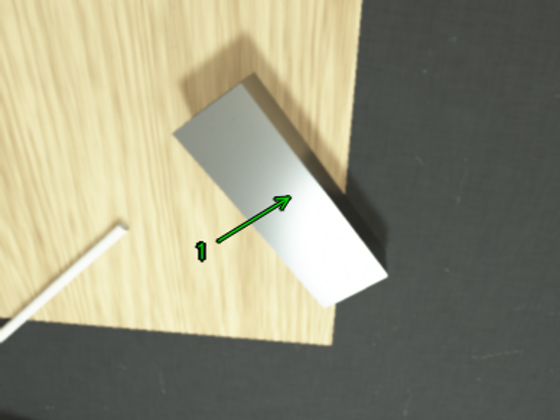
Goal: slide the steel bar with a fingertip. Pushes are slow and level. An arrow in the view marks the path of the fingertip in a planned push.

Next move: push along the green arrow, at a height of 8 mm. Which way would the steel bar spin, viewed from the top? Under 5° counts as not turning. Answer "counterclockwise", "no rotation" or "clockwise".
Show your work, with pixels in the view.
The push goes from (218, 241) to (288, 197).
In the view, it goes mostly right.
The center of mass is at (292, 199). Projected to the push's height, it's at (293, 195).
The push's line passes through the center of mass.
Pushing right, through the center of mass, slides it with almost no turn.
Answer: no rotation
